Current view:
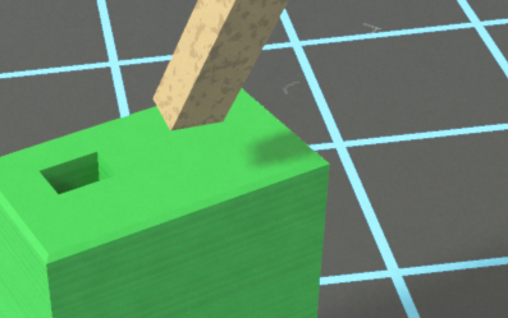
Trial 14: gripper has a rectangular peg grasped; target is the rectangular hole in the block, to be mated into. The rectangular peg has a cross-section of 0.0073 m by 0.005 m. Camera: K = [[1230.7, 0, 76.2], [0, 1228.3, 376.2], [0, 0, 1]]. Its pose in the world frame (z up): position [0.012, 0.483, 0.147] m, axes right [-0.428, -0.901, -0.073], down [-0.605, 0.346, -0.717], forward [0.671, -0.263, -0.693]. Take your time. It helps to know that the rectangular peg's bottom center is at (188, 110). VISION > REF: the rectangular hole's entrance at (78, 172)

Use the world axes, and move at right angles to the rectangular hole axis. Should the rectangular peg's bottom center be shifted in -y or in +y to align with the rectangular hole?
+y

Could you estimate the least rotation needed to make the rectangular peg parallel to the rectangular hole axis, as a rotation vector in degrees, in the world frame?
[-11, 22, 0]
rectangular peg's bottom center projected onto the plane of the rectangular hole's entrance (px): (189, 181)

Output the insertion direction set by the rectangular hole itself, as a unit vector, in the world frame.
[0.00, 0.00, -1.00]
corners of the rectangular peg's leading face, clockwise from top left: (153, 98), (205, 90), (223, 121), (170, 130)

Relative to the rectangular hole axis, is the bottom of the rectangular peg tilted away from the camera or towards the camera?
away

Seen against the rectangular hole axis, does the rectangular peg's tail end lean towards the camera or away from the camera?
towards
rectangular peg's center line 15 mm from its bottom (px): (234, 17)
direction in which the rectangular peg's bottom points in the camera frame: [-0.26, 0.49, 0.83]
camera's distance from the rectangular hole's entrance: 15.8 cm

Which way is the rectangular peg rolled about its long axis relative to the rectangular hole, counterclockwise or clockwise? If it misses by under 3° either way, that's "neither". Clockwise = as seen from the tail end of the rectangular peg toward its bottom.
neither
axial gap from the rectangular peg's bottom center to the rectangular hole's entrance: 10.2 mm

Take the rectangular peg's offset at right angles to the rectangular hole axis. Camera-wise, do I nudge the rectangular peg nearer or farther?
farther

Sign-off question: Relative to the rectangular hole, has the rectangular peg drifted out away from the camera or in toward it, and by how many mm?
In toward the camera, 3.2 mm
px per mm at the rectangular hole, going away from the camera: 4.5
